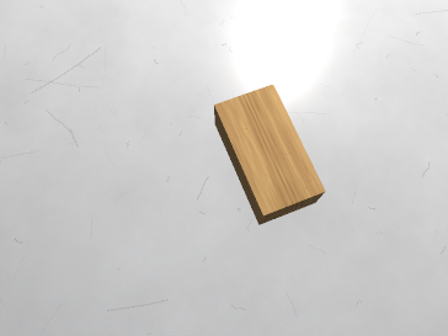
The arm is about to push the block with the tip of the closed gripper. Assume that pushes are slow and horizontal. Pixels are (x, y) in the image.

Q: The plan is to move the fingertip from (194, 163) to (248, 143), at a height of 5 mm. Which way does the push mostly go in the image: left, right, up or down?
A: right

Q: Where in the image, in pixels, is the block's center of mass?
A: (266, 155)

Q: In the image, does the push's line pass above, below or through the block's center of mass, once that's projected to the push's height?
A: Above it

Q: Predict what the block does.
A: It slides, and turns clockwise by about 20° (seen from above).
